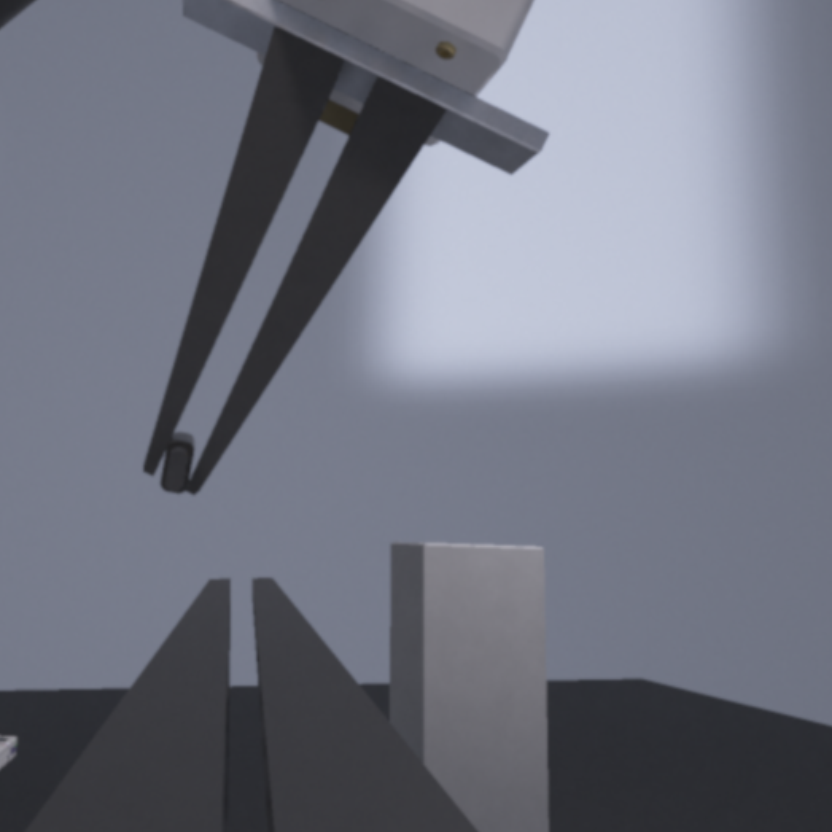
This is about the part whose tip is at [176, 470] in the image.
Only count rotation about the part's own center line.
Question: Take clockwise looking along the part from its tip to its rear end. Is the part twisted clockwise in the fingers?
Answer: No
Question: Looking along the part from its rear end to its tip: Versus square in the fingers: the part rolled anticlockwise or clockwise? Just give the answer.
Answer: Clockwise
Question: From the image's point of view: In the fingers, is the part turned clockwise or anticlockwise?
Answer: Anticlockwise
